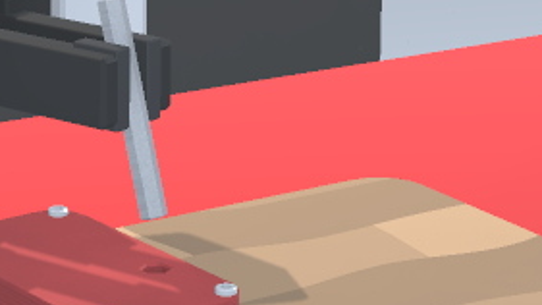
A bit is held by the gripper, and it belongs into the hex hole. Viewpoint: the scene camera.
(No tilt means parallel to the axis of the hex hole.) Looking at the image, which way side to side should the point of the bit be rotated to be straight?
Left
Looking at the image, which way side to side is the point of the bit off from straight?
Right
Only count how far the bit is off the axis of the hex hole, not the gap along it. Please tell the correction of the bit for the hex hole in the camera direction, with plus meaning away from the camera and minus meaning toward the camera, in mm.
-6.0 mm
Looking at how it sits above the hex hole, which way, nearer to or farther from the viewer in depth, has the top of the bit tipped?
Away from the viewer
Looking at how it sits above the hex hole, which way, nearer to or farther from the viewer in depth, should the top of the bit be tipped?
Toward the viewer
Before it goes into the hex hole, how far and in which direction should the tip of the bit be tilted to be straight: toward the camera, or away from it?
13° away from the camera
